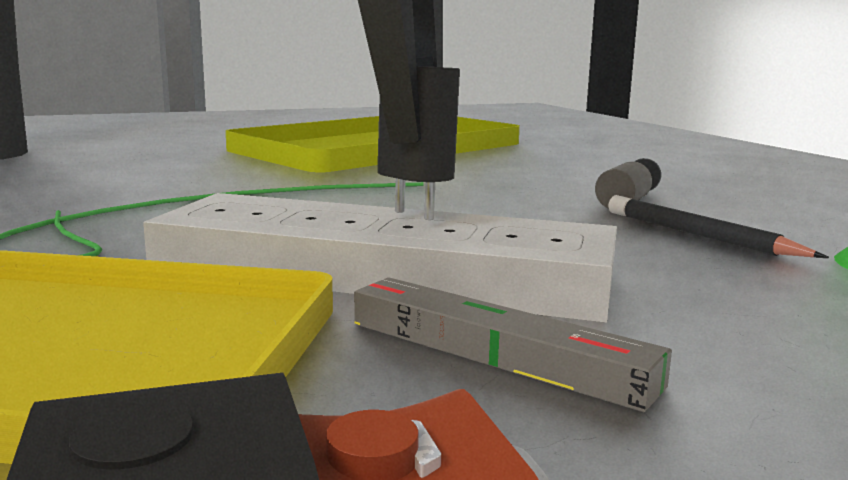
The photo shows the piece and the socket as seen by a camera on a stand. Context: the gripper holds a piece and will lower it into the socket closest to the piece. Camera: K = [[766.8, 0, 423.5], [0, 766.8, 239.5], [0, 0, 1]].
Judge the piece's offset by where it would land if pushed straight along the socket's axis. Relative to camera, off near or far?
Far

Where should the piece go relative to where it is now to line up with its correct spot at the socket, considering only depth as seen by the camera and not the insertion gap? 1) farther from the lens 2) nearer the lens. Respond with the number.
2

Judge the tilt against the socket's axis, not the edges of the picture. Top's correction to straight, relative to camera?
2° toward the camera.

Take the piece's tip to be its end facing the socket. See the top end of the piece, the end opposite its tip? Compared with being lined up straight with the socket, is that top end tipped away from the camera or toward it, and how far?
Away from the camera, 2 degrees.

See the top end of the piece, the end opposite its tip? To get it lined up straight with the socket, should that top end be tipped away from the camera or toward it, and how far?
Toward the camera, 2 degrees.

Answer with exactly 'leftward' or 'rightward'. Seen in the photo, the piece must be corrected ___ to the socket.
rightward
